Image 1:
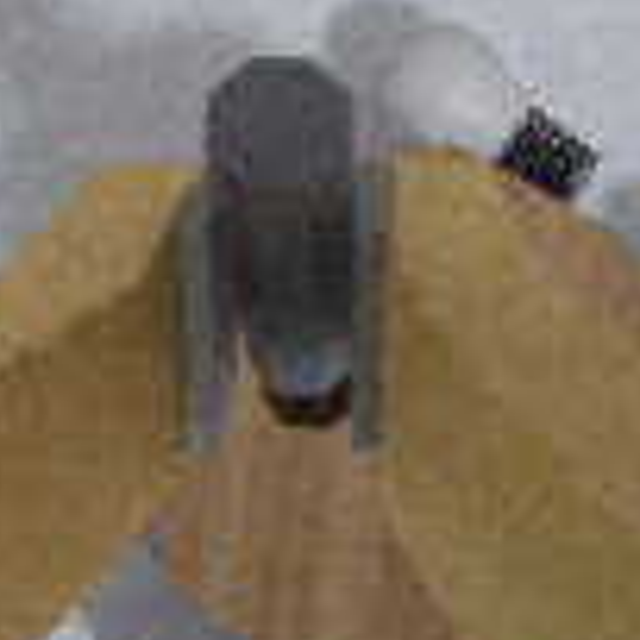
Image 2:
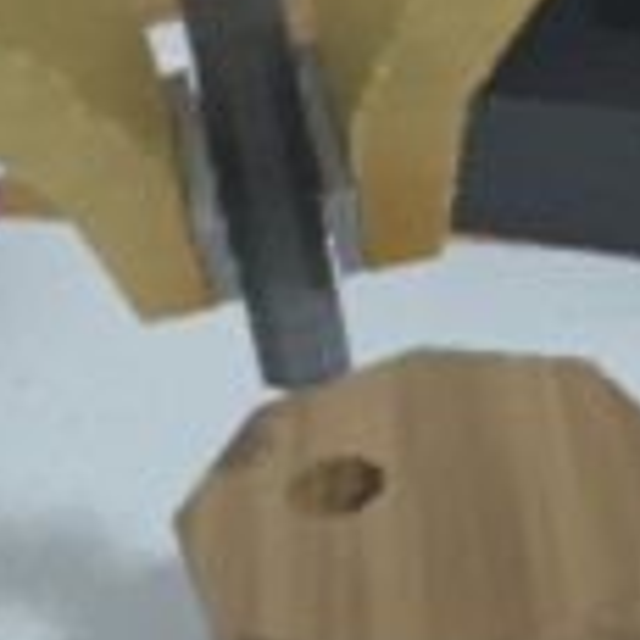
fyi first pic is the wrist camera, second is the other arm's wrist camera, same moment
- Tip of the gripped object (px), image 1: (304, 344)
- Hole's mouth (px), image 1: (314, 374)
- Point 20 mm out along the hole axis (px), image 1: (304, 321)
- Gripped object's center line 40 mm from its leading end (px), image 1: (282, 145)
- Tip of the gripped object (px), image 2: (306, 368)
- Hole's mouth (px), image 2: (334, 486)
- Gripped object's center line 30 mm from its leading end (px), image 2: (251, 100)
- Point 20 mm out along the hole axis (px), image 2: (300, 336)
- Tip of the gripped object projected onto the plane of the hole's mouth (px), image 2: (334, 492)
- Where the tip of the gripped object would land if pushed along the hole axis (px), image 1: (313, 386)
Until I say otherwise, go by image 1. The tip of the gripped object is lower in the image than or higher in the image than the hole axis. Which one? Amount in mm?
Lower, 1.2 mm
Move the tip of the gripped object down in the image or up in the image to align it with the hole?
Up
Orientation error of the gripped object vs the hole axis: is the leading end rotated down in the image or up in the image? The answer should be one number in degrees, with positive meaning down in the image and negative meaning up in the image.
5
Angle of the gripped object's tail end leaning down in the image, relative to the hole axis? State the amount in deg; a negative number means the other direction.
-5
